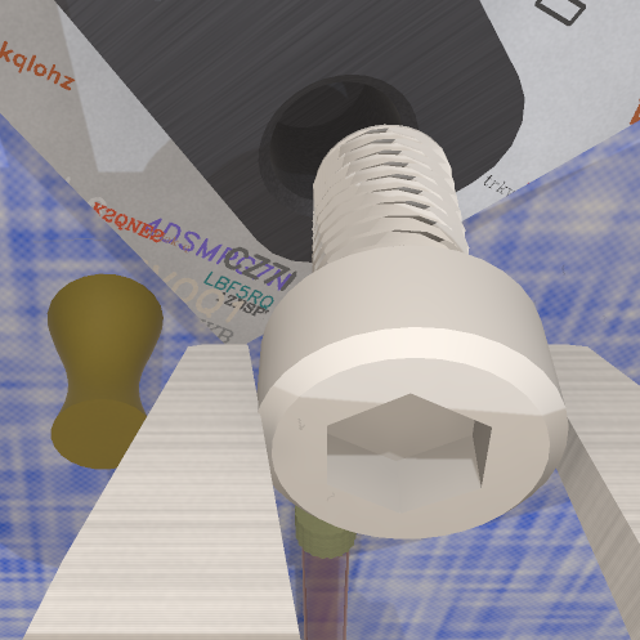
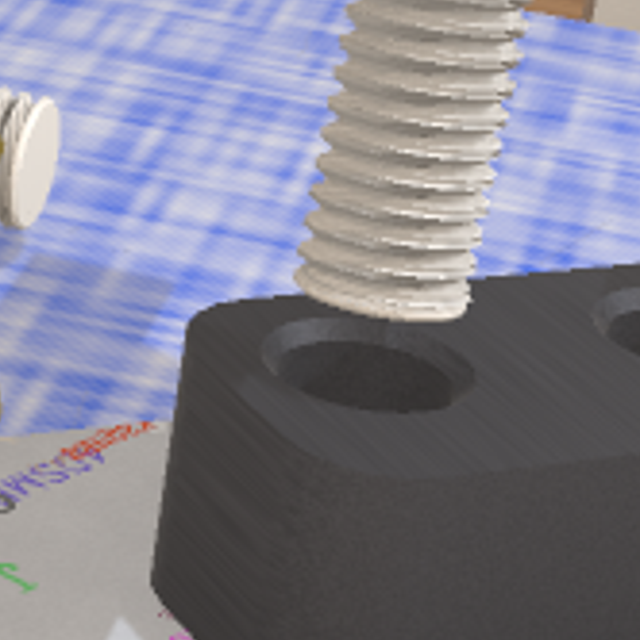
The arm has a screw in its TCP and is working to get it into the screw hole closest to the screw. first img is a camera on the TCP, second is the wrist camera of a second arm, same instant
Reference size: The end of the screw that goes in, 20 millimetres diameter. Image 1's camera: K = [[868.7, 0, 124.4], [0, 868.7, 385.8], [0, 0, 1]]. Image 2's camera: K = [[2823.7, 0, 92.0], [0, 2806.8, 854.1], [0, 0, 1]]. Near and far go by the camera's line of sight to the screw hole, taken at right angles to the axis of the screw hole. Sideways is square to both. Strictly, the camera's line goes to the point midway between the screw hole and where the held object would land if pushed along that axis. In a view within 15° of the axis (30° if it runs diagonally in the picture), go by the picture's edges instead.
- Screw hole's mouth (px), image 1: (337, 150)
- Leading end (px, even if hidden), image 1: (381, 183)
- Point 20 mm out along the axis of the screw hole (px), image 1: (362, 222)
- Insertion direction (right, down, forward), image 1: [0.00, -0.69, 0.72]
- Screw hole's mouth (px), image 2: (368, 363)
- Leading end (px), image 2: (378, 297)
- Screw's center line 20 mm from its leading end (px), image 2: (416, 114)
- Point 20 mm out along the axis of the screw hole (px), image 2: (399, 196)
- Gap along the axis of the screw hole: 10.0 mm
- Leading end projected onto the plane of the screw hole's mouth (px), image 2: (363, 380)
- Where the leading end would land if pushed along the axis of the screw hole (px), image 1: (367, 149)
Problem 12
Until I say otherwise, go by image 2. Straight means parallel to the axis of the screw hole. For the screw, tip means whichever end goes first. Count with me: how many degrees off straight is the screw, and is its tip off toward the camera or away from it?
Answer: 9 degrees, toward the camera.
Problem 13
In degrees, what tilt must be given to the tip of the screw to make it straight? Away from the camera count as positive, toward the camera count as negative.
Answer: +9°
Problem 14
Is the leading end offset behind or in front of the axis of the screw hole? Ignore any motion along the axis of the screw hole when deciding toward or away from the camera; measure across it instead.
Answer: In front
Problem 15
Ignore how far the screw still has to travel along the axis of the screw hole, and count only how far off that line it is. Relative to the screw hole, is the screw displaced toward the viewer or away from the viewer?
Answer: Toward the viewer
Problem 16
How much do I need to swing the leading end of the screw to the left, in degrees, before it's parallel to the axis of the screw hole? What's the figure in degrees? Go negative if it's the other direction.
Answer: -1
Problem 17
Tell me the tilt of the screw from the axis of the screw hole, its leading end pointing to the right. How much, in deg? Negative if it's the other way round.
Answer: -1
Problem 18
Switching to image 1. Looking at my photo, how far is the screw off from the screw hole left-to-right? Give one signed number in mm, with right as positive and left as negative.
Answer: +4.2 mm
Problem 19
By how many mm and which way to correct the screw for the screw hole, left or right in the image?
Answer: 4.2 mm left
